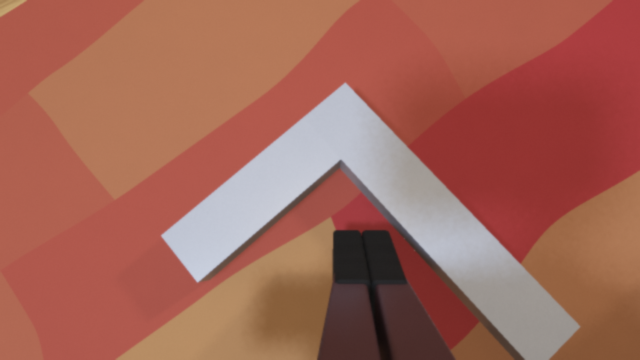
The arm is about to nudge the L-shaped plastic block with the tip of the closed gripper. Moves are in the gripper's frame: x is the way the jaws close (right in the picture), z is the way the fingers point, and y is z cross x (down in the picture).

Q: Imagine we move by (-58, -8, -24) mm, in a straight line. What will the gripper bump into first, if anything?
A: Nothing

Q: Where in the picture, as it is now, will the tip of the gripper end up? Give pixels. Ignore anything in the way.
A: (99, 278)
